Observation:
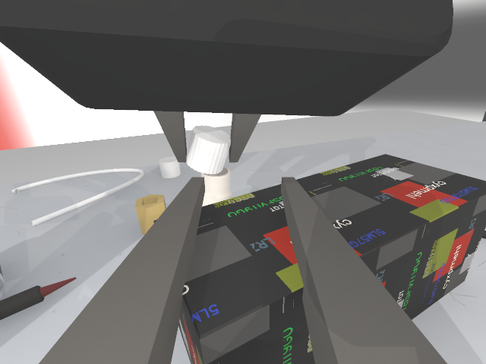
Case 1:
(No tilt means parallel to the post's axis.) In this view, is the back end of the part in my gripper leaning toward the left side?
No
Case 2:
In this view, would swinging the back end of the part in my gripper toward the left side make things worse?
No
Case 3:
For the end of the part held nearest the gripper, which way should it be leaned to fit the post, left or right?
left
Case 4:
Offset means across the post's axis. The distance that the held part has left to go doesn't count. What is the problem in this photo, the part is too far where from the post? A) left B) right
A
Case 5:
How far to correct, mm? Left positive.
-8.1 mm
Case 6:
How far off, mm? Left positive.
8.1 mm
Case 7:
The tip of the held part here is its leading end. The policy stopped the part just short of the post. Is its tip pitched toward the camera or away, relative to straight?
Its tip is pitched away from the camera.
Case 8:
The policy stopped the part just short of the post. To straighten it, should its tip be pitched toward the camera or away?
Its tip should be pitched toward the camera.
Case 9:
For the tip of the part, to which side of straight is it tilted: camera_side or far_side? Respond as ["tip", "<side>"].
["tip", "far_side"]
